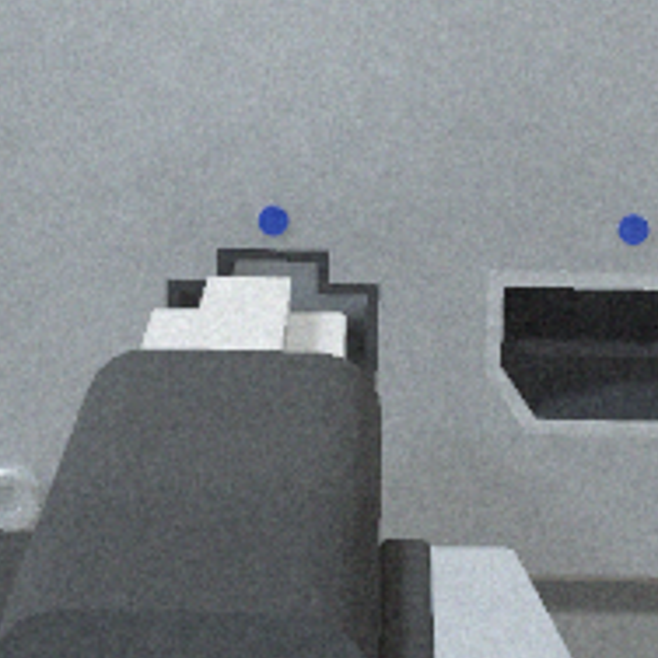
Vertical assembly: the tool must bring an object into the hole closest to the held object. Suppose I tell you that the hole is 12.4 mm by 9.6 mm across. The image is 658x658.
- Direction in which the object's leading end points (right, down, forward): [0.01, -0.28, 0.96]
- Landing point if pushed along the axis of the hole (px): (259, 306)

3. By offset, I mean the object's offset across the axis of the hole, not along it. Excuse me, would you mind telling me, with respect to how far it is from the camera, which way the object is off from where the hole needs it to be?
Too near the camera

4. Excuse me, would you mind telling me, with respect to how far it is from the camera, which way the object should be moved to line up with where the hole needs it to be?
Farther from the camera
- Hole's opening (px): (272, 346)
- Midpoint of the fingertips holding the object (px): (210, 603)
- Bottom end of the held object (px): (249, 362)
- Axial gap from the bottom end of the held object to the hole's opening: 11.8 mm
